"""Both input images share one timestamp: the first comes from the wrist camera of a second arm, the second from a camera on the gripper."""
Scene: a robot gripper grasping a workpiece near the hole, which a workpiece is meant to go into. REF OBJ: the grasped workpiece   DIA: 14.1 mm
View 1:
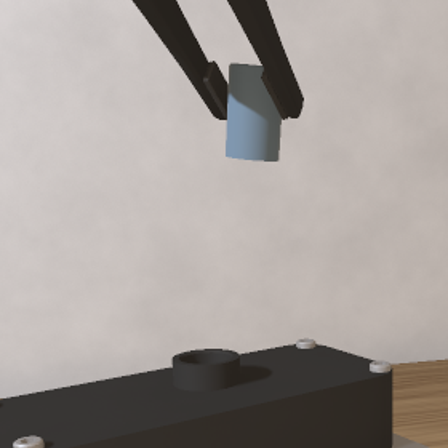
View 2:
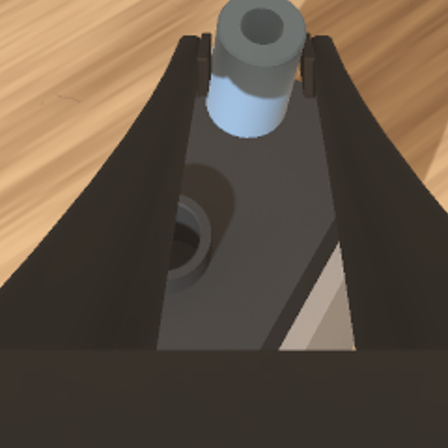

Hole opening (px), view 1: x=205, y=356
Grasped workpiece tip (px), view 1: x=252, y=158
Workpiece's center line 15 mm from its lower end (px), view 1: x=255, y=98
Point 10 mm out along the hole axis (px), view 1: x=203, y=323
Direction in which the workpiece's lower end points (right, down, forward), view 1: [-0.09, 0.94, 0.32]
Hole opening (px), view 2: x=166, y=235
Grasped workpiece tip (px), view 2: x=246, y=100
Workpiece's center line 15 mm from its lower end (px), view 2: x=256, y=53
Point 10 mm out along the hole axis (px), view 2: x=162, y=215
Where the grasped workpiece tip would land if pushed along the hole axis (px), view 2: x=248, y=231
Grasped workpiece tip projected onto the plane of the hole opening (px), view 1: x=261, y=361

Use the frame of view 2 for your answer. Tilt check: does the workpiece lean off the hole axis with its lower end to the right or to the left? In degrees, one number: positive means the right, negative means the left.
-7

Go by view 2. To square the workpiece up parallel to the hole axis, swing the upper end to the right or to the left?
Left

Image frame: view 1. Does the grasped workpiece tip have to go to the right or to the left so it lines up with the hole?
Left

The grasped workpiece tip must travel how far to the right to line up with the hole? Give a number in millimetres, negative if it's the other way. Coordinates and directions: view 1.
-15.7
